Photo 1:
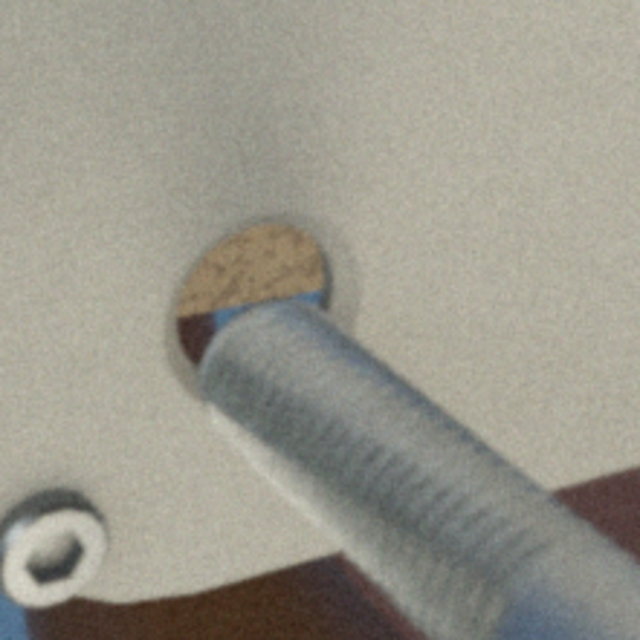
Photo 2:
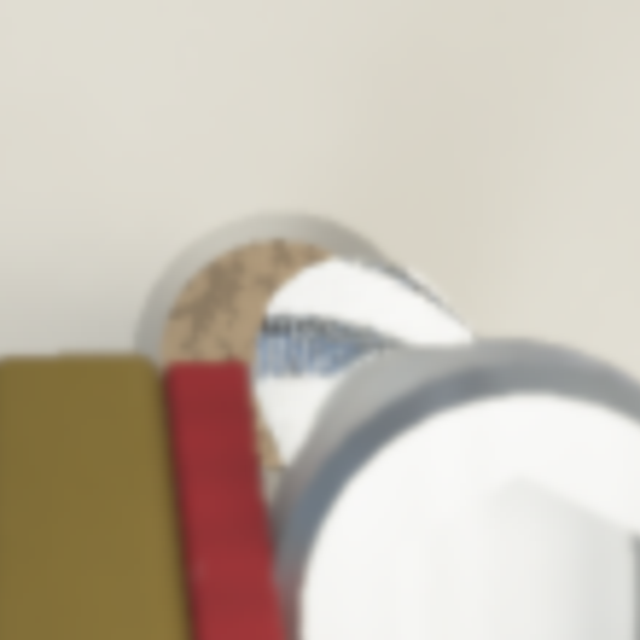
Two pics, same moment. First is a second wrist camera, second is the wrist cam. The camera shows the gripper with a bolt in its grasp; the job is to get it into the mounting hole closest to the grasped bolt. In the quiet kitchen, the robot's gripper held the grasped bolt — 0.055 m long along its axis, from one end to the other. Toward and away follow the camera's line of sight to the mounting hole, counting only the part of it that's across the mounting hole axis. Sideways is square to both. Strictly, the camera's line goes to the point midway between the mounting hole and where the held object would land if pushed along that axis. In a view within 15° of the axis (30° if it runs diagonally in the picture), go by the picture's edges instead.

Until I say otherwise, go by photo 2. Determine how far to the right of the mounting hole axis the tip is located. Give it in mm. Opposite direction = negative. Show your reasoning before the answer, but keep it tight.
Tip at (355,359), mounting hole at (279,360)
Gap along the axis ≈ 0.3 mm
Pushed straight in, it lands at (354,358)
Its miss has a component of 75.2 px to the right
Scale that way ≈ 26.31 px/mm
Offset = 75.2 / 26.31 = 2.9 mm
Answer: +2.9

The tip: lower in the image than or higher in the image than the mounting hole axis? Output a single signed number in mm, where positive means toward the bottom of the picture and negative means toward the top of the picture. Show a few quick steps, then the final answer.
Tip at (355,359), mounting hole at (279,360)
Gap along the axis ≈ 0.3 mm
Pushed straight in, it lands at (354,358)
Its miss has a component of 0.9 px toward the top of the picture
Scale that way ≈ 26.38 px/mm
Offset = 0.9 / 26.38 = 0.0 mm
Answer: 0.0

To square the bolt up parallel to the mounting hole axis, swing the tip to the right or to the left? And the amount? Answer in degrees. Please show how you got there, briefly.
Tip at (355,359)
50 mm back along its center line: (499,580)
If it were straight, that would be at (603,584)
The difference has a component of 103.0 px to the left
At about 38.54 px/mm, that's 103.0 / 38.54 = 2.7 mm
Its rear end leans asin(2.7 / 50) = 3° that way, so its tip points to the right
Answer: Left, 3 degrees
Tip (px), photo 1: (265,364)
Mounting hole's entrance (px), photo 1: (266,312)
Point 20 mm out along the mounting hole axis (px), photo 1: (456,497)
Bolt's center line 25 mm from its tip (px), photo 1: (518,590)
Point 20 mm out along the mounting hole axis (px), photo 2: (345,430)
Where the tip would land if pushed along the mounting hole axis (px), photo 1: (263,361)

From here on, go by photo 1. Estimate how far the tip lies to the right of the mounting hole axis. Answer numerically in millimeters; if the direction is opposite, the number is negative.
-1.9

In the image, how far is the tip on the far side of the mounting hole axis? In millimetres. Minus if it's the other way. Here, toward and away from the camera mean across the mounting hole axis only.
+2.2

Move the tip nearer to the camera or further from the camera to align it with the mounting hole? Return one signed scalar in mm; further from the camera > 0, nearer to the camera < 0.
-2.2
